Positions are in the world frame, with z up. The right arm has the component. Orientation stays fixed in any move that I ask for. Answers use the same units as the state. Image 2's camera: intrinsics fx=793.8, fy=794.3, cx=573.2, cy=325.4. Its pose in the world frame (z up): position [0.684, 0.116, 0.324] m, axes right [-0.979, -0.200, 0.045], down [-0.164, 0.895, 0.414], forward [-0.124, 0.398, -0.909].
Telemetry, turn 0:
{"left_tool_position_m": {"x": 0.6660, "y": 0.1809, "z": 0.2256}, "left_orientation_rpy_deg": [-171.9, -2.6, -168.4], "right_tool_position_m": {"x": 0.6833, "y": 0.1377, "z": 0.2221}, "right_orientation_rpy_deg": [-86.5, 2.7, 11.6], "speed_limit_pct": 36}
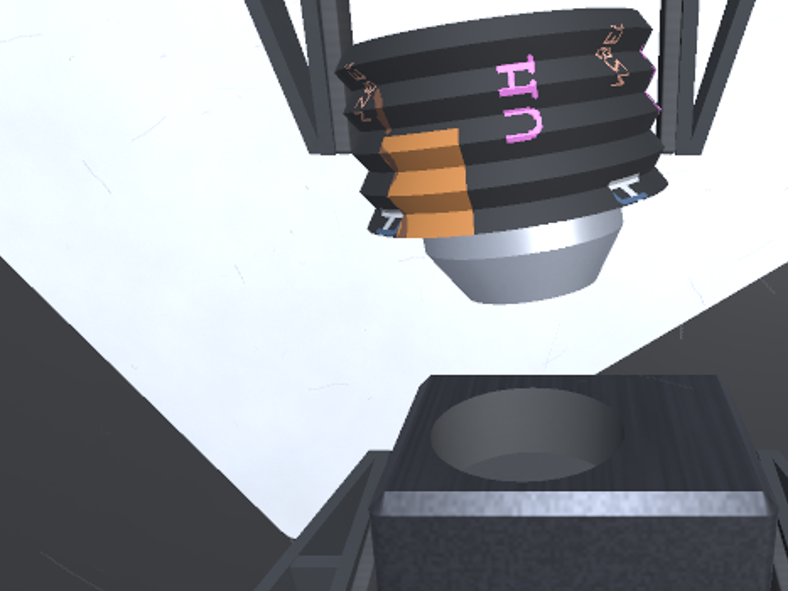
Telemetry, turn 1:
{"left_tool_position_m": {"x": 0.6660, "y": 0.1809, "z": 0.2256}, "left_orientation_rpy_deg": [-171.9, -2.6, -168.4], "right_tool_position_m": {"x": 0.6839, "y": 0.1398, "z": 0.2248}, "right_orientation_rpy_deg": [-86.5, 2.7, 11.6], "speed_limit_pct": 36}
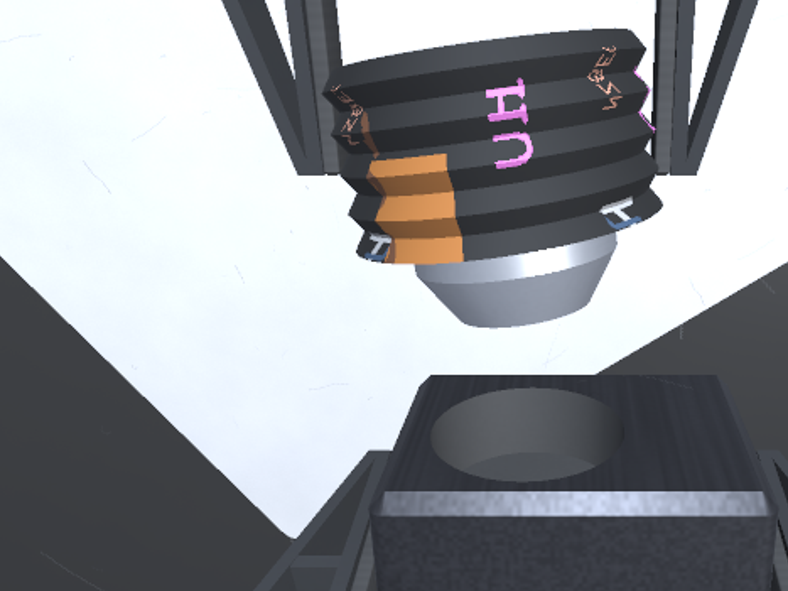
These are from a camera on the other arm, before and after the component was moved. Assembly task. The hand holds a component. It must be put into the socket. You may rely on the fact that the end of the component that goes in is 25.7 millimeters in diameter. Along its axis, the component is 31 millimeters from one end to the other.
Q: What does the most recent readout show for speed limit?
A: 36%

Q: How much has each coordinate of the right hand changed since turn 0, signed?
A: {"x": 0.0006, "y": 0.0021, "z": 0.0027}
